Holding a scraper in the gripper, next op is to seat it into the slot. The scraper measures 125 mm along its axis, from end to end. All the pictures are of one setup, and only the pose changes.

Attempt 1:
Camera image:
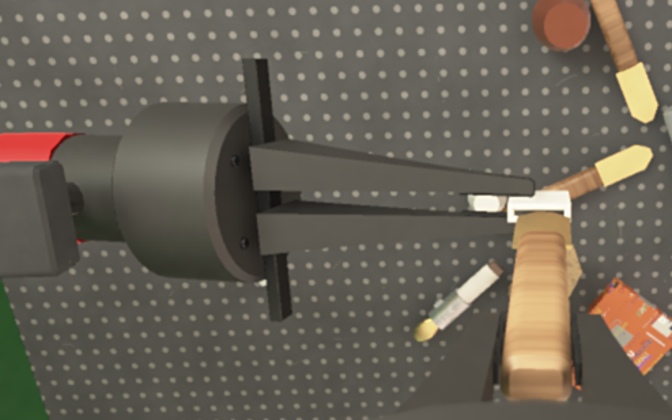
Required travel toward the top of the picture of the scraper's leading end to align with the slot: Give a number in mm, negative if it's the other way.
-4.7
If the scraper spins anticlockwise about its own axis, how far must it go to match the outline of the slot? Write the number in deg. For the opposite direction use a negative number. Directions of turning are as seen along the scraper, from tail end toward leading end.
0.0
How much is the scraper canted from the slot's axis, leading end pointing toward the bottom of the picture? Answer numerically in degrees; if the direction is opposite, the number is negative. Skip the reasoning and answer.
-4.5
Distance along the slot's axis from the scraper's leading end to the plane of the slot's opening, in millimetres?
Hard to tell from nearly end-on: probably 13 to 43 mm. A side view would settle it.

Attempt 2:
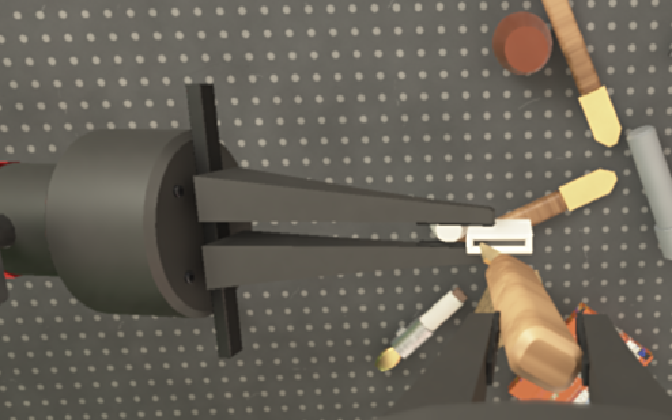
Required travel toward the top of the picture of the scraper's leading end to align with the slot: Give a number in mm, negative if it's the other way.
+1.7
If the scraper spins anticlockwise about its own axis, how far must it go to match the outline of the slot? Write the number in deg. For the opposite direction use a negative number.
+31.2
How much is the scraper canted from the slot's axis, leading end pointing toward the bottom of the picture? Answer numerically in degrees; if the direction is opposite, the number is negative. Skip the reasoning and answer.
+2.8
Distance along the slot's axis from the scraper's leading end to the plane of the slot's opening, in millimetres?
Hard to tell from nearly end-on: probably 0 to 28 mm. A side view would settle it.

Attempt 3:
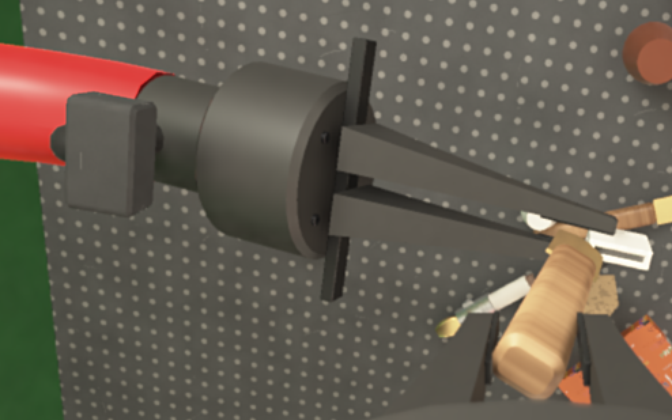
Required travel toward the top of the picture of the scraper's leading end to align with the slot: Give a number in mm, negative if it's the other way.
-9.5
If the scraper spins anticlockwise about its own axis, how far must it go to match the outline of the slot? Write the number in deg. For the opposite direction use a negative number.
+19.1
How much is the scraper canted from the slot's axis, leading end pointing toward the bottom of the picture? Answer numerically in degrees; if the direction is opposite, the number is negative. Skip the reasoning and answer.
+0.8
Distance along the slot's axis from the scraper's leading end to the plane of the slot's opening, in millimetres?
Hard to tell from nearly end-on: probably 8 to 38 mm. A side view would settle it.

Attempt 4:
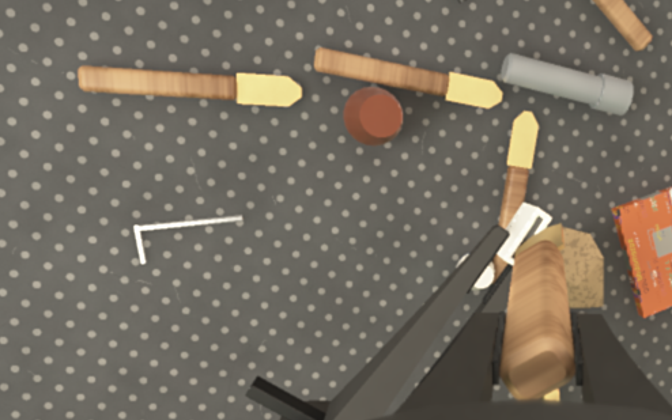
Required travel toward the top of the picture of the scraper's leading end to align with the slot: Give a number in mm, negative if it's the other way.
-4.7
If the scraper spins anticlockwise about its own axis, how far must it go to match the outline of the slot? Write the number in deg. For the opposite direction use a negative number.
+23.4
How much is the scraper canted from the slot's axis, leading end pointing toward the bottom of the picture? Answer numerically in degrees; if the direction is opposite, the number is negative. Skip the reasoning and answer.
-6.7
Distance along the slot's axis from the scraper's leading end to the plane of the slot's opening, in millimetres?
Hard to tell from nearly end-on: probably 15 to 45 mm. A side view would settle it.
